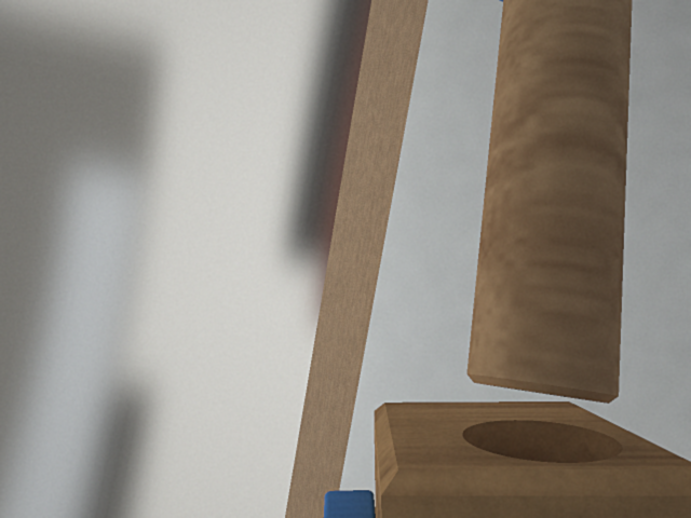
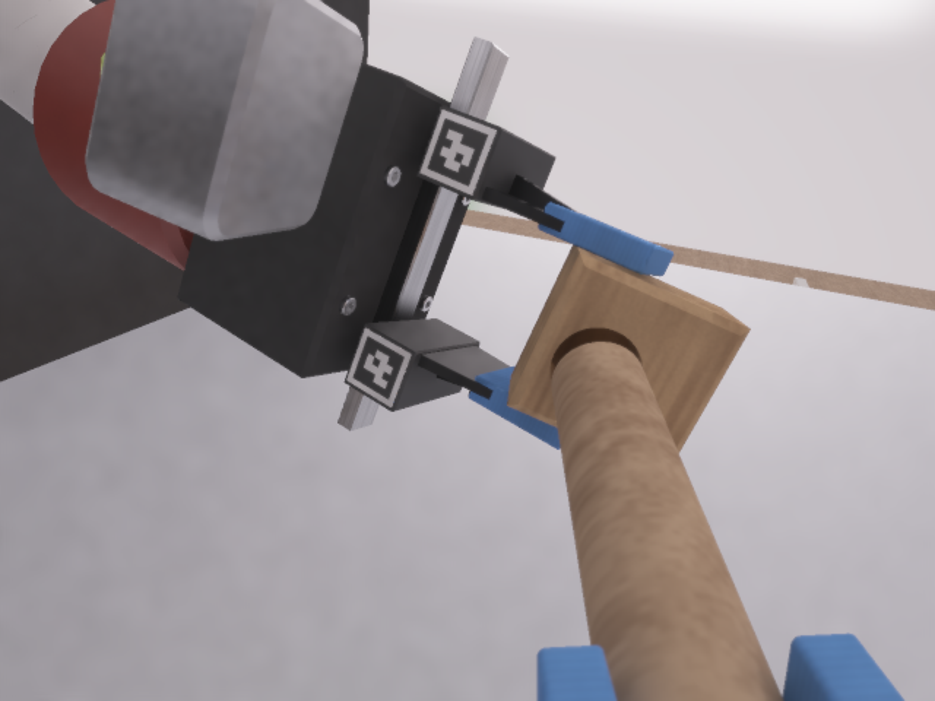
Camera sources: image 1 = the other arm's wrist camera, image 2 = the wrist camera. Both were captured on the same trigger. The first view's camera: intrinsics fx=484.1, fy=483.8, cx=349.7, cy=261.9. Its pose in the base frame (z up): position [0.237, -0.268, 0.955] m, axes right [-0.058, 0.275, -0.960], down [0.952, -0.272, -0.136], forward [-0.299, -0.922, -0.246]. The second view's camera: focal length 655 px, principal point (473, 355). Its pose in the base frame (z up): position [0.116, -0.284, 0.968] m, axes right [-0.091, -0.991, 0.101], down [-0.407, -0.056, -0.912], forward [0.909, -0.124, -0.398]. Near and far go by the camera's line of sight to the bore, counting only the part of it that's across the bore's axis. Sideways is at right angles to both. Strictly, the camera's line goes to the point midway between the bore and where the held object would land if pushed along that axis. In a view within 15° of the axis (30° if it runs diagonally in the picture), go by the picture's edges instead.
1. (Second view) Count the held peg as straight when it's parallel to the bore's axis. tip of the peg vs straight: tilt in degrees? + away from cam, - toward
-11.9°
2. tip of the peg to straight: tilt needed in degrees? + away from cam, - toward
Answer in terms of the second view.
+11.9°
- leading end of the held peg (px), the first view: (538, 392)
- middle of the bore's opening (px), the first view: (538, 438)
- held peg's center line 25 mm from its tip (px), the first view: (550, 214)
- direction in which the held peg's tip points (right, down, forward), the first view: [-0.15, 0.97, -0.21]
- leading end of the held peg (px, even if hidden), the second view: (596, 380)
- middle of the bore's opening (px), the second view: (596, 372)
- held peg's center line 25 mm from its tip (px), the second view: (617, 453)
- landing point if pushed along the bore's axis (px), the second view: (594, 372)
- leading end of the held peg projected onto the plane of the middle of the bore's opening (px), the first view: (539, 438)
